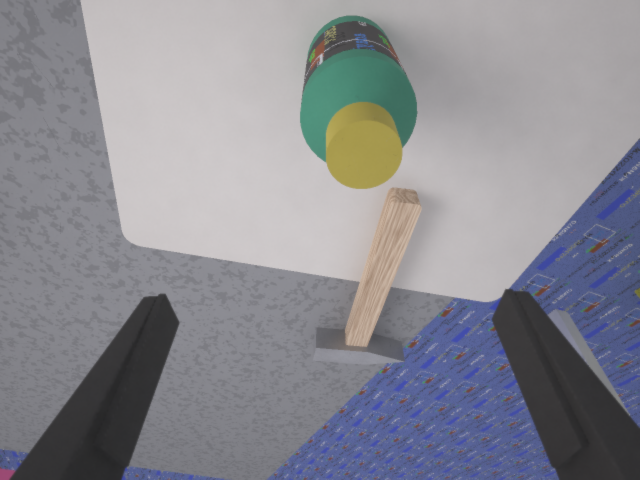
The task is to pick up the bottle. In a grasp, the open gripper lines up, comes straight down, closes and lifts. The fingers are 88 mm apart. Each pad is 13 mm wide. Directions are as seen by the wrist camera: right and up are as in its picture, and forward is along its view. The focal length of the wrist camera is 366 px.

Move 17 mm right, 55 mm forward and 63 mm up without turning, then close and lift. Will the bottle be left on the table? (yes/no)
no

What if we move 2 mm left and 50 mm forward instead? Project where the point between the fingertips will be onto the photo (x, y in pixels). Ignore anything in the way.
(324, 285)

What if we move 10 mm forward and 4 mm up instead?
(331, 287)

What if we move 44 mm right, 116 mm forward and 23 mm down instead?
(401, 309)

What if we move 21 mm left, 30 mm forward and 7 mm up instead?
(270, 269)

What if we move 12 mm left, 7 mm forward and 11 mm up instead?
(292, 265)

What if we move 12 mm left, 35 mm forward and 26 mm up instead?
(296, 219)

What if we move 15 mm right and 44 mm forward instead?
(368, 285)
